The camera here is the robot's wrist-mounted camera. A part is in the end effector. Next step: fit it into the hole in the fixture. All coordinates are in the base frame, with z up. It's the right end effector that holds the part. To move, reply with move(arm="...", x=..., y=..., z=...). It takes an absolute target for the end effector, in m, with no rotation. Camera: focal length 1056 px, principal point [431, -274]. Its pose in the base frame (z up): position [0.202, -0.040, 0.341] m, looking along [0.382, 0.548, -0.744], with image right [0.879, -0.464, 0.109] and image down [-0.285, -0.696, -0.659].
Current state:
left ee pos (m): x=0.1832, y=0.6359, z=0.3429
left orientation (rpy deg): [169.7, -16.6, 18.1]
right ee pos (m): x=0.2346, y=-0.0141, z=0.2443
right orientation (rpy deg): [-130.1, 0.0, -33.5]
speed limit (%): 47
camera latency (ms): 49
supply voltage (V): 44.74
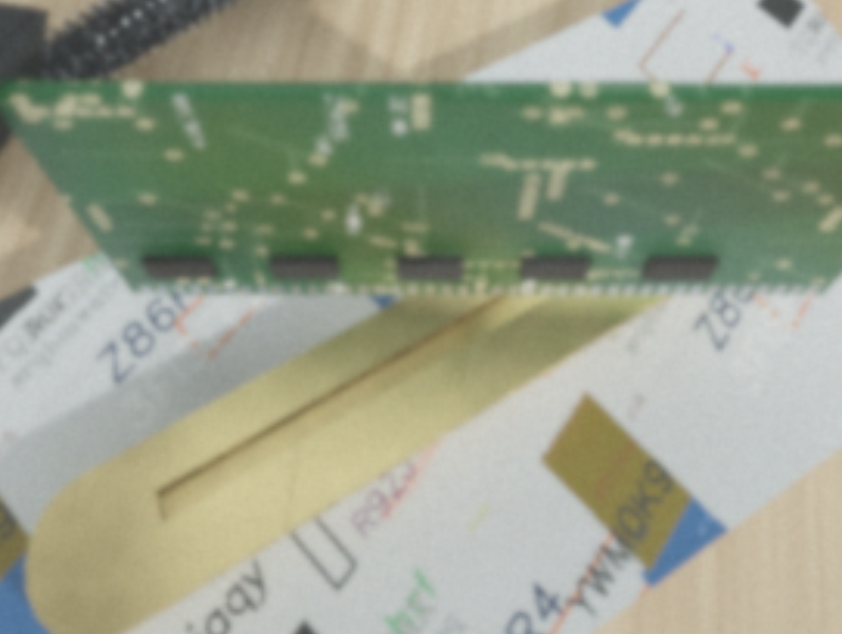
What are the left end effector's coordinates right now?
x=0.1832, y=0.6359, z=0.3429
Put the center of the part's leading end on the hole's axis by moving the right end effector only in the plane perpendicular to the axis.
move(arm="right", x=0.2361, y=-0.0167, z=0.2443)
